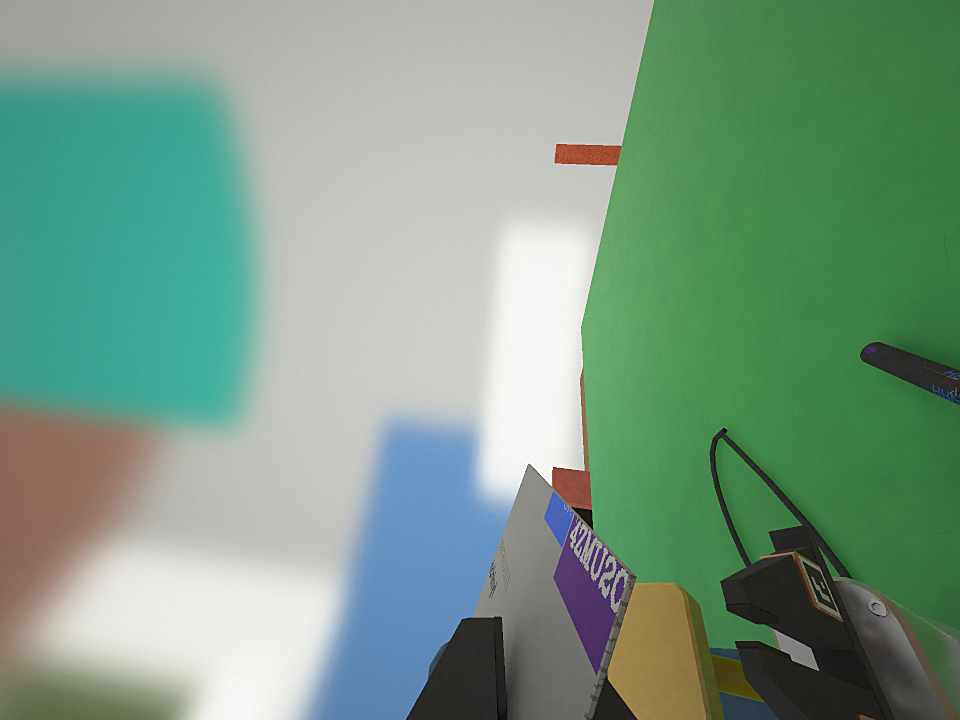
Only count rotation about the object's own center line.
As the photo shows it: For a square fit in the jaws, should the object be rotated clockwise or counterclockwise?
counterclockwise
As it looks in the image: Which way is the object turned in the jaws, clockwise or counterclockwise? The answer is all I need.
clockwise
